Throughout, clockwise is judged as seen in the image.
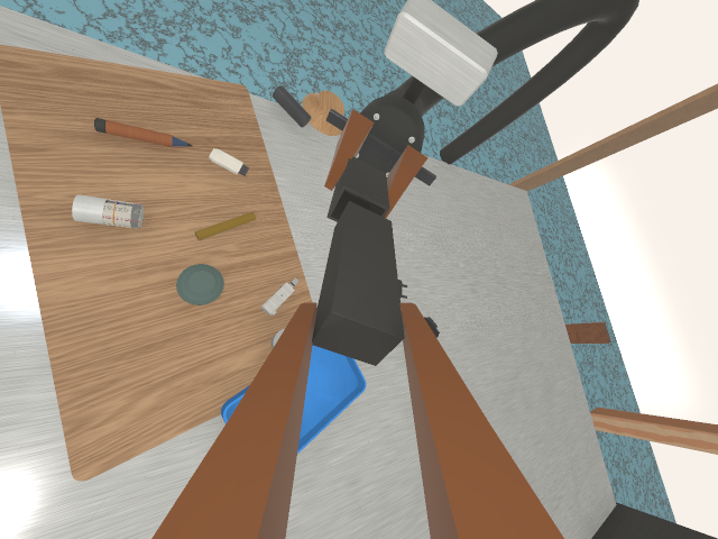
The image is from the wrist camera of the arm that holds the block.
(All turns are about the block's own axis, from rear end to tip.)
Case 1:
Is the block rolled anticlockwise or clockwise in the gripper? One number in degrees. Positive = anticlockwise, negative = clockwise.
-27
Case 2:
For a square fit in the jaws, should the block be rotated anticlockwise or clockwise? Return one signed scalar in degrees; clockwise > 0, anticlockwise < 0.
-27
